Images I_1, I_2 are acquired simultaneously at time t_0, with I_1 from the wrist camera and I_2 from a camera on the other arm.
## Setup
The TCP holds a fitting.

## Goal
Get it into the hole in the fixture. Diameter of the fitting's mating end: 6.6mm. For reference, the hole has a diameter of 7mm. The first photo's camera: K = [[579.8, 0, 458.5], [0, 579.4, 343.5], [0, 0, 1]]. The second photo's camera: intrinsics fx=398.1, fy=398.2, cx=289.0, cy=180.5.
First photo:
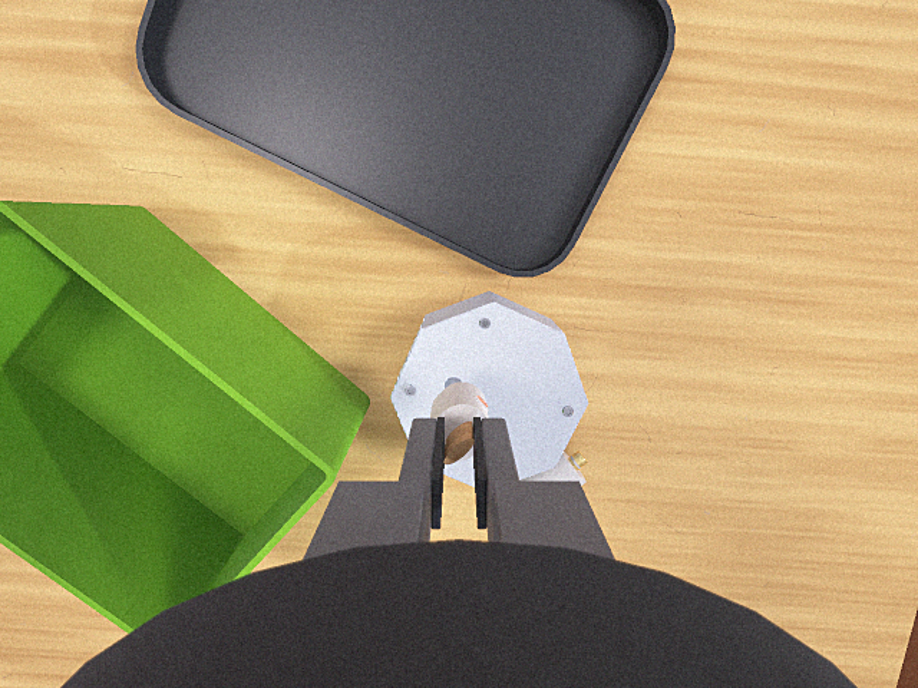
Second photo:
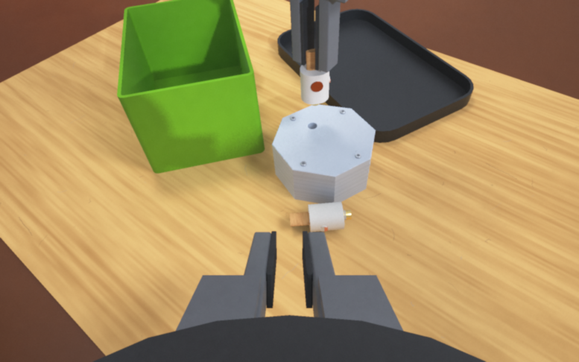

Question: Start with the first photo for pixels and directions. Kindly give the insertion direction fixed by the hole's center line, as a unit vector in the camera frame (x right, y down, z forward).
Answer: [0.00, -0.21, 0.98]

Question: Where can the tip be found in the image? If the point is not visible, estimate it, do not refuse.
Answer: (458, 402)

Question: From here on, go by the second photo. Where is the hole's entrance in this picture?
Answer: (312, 125)

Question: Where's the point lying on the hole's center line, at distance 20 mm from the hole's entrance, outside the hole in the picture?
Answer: (312, 104)

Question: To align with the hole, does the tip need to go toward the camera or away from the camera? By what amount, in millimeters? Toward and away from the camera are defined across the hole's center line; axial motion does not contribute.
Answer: 0.5 mm away

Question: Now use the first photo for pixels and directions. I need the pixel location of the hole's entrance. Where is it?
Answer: (453, 386)

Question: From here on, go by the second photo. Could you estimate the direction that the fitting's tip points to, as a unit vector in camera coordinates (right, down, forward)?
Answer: [0.06, 0.63, 0.77]

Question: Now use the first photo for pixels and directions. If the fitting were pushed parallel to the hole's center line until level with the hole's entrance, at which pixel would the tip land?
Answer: (458, 384)

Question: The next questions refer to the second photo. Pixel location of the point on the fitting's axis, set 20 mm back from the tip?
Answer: (314, 79)

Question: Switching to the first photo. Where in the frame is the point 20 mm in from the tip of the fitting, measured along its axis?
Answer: (458, 423)

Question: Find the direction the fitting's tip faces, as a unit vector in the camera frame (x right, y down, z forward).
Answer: [0.00, -0.22, 0.97]

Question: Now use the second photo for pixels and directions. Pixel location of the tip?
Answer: (314, 103)

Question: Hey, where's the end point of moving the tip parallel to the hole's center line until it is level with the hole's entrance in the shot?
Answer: (314, 126)

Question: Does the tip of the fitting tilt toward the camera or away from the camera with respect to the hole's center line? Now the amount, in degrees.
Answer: 0.6° away

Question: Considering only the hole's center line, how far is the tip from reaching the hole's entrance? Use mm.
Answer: 21.5 mm

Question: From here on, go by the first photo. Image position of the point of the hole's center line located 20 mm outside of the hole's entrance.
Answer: (452, 402)
